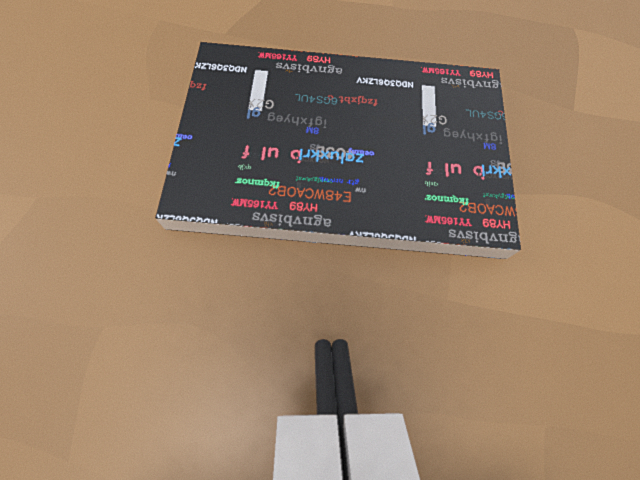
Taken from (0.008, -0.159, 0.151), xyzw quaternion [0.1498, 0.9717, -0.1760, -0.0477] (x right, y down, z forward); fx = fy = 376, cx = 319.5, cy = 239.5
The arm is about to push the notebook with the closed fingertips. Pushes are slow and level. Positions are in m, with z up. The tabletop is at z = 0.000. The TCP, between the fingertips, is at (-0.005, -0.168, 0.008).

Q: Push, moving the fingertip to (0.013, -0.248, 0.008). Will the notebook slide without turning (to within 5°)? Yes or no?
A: No

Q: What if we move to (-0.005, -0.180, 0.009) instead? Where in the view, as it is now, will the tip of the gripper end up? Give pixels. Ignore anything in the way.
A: (320, 312)

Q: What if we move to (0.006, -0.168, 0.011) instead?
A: (300, 356)

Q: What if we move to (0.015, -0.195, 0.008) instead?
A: (258, 291)
